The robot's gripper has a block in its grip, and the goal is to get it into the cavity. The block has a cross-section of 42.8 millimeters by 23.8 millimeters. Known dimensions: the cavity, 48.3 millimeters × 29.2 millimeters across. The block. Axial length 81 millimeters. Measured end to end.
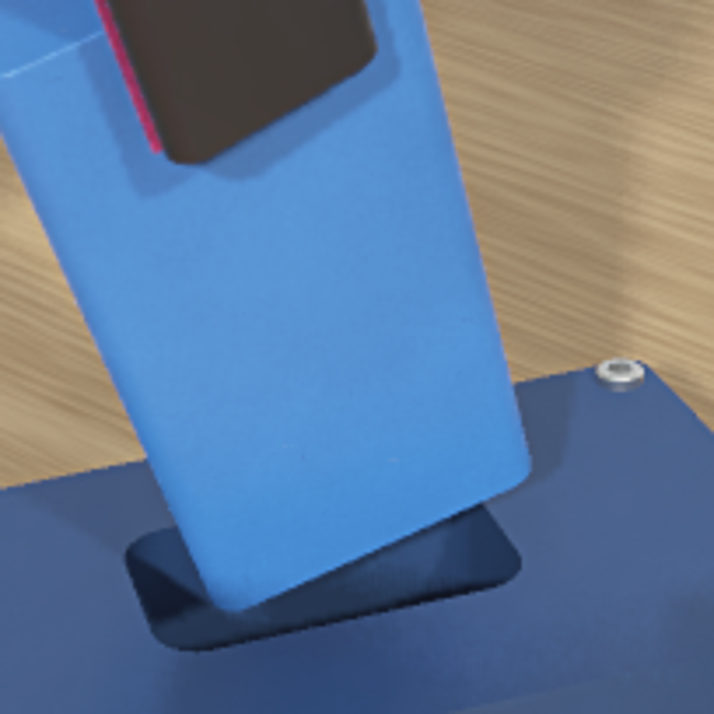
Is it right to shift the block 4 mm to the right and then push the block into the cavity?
Not yet. That move goes the wrong way. Swing the block's rear end 10.7 deg to the right and 15.6 deg away from the viewer, pivoting on its tip. Move the block 4 mm to the left. Then slide it straight in.

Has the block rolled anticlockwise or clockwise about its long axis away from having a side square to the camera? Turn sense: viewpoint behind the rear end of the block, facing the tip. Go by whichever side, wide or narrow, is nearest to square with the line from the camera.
Anticlockwise

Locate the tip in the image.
[346, 486]

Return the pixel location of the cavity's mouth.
[318, 558]

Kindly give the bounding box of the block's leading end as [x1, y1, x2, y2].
[164, 360, 541, 620]

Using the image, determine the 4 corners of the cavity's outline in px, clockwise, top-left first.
[115, 538], [456, 466], [537, 578], [162, 661]

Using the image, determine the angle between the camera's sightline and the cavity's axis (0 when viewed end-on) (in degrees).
56.3 deg

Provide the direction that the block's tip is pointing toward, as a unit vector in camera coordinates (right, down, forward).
[0.31, 0.64, 0.70]

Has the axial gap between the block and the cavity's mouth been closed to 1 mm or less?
No

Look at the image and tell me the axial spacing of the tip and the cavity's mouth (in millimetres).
11 mm

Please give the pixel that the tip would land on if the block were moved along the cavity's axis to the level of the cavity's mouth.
[350, 558]
